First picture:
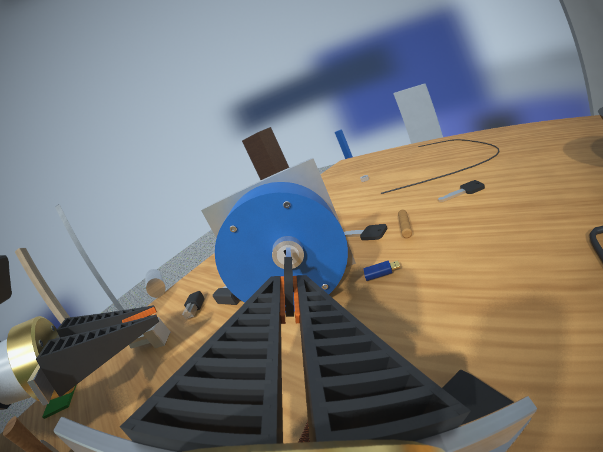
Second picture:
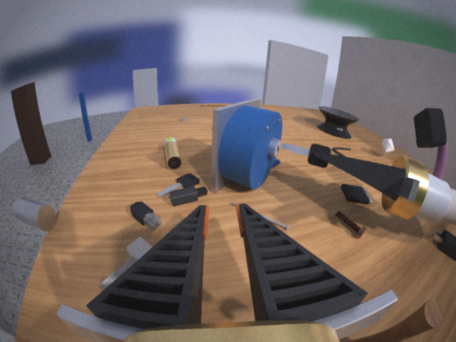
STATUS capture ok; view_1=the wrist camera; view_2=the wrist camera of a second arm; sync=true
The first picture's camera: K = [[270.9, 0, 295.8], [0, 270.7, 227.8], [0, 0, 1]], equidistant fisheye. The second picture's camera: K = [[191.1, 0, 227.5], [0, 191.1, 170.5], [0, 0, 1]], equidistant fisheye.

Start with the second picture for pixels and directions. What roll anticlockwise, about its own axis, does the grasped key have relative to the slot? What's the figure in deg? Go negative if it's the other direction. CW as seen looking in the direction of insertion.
-22
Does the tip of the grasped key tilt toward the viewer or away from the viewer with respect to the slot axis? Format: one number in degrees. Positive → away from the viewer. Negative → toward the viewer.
1
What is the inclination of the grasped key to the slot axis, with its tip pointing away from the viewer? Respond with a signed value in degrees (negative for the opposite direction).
1
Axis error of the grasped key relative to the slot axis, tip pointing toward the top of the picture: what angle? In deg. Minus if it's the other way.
-4
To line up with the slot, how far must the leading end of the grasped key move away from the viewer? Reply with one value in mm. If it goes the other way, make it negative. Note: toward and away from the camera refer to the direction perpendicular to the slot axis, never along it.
-0.4
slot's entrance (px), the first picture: (288, 255)
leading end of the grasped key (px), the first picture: (288, 252)
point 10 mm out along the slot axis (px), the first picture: (288, 262)
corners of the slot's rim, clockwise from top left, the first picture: (283, 250), (287, 249), (292, 260), (288, 261)
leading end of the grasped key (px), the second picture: (281, 146)
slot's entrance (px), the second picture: (277, 148)
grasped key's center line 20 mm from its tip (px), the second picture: (298, 150)
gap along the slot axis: 3.5 mm
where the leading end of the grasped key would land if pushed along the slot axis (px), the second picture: (278, 145)
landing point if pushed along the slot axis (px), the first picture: (288, 249)
